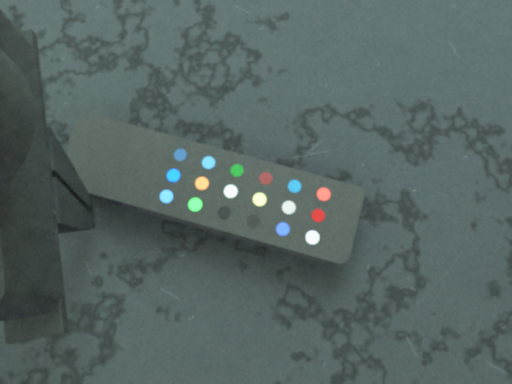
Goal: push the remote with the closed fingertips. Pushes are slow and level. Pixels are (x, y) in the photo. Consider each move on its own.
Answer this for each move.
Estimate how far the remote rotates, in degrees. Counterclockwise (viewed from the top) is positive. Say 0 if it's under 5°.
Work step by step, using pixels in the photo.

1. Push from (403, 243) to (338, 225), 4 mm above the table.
Center of mass: (210, 189)
Looking along the push, its line passes 1 mm right of the center of mass.
That leaves almost no lever to turn it.
Answer: 0

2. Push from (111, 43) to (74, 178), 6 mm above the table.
Center of mass: (210, 189)
Looking along the push, its line passes 77 mm right of the center of mass.
Pushing on the right turns it counterclockwise.
Answer: 22

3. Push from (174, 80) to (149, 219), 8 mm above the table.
Center of mass: (210, 189)
Looking along the push, its line passes 31 mm right of the center of mass.
Pushing on the right turns it counterclockwise.
Answer: 35
